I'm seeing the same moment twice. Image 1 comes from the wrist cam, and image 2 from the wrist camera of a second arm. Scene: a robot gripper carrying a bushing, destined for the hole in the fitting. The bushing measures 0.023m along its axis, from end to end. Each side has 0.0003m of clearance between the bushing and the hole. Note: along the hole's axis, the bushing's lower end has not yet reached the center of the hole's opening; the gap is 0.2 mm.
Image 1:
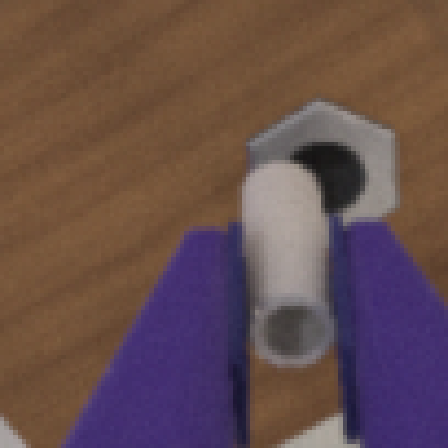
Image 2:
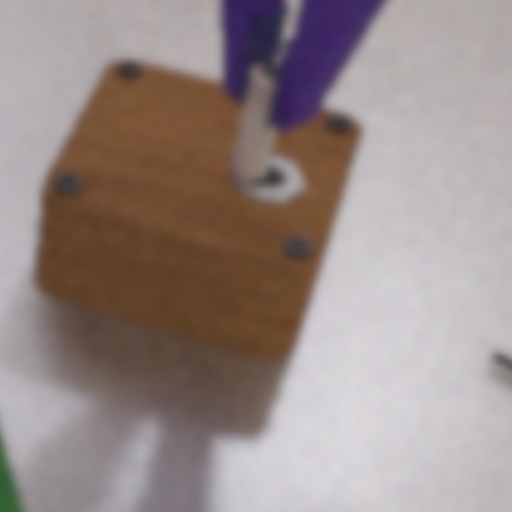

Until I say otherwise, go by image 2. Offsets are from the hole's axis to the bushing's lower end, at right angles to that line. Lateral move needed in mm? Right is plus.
4.2 mm

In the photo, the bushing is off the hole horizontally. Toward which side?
The left side

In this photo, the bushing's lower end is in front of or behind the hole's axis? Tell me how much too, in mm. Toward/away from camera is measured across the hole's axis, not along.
1.2 mm behind
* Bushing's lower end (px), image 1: [280, 196]
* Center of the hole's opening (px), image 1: [323, 178]
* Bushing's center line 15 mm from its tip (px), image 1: [288, 281]
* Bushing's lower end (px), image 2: [248, 167]
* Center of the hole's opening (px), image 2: [267, 175]
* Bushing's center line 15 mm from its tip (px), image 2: [263, 107]
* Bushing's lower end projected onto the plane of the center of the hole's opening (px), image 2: [248, 168]
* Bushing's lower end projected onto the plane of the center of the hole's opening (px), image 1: [280, 195]

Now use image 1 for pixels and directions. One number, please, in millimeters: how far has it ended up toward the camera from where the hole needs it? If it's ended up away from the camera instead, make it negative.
-1.4 mm

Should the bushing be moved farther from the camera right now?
No
